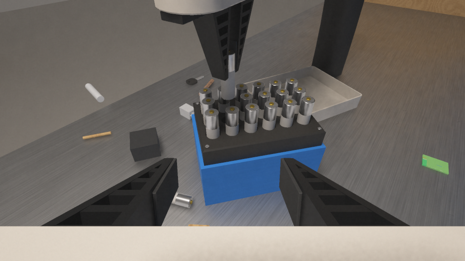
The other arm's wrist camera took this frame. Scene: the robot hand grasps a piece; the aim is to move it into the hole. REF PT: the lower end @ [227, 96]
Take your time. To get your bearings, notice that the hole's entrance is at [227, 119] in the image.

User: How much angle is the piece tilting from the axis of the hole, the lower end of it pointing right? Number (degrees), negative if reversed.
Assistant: 0
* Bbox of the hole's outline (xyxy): [221, 115, 234, 123]
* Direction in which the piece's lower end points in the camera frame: [-0.01, 0.75, 0.66]
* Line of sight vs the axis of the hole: 52°
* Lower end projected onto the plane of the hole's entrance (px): [228, 119]
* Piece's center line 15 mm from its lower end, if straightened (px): [227, 84]
